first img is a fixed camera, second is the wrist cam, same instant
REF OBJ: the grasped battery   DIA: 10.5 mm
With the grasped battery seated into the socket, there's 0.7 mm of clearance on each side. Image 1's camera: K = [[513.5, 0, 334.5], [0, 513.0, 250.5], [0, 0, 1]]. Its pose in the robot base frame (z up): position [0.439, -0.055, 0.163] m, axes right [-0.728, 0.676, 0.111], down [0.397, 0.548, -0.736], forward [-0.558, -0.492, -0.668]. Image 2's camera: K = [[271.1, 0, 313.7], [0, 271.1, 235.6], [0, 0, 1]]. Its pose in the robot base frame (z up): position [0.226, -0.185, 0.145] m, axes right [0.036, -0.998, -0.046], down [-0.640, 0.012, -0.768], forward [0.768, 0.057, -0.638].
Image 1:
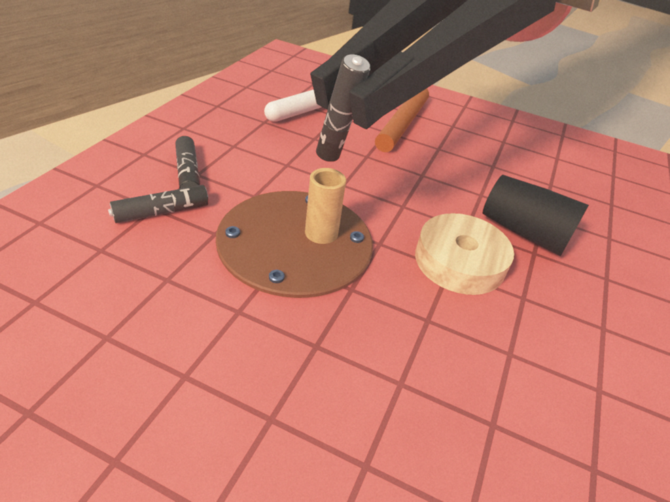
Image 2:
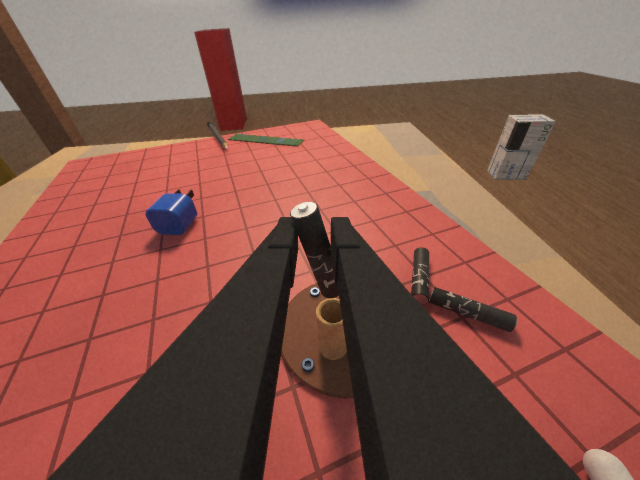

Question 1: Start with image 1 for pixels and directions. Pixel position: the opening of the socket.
[328, 177]
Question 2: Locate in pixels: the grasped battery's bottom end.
[327, 153]
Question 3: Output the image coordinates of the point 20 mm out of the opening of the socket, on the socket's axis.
[333, 137]
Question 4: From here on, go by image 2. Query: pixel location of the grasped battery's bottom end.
[332, 289]
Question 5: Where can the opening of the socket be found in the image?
[332, 311]
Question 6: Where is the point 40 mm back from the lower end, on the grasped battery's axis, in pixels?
[306, 218]
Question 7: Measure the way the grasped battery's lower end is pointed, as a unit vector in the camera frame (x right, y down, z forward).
[0.27, 0.76, 0.59]
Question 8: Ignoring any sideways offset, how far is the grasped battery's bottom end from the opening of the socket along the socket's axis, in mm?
13.1 mm
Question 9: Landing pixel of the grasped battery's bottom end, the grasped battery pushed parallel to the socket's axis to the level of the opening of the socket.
[332, 307]
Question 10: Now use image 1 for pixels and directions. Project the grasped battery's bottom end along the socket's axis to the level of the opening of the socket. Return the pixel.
[324, 179]
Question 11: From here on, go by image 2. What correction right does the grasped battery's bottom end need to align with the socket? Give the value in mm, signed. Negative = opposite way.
0.2
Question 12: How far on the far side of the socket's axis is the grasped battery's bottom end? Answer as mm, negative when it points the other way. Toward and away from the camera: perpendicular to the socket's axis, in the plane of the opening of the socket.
2.3
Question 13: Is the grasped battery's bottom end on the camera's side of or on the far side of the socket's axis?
far side
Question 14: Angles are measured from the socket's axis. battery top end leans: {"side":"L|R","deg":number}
{"side":"L","deg":13.1}
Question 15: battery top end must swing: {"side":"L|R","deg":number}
{"side":"R","deg":13.1}
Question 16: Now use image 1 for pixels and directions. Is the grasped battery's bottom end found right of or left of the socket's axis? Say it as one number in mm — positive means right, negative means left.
-1.5
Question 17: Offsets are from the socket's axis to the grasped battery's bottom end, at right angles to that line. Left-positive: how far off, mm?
1.5 mm
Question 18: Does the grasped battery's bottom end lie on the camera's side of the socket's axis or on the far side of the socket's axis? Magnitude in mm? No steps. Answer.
camera's side, 1.8 mm
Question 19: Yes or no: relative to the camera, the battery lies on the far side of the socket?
No
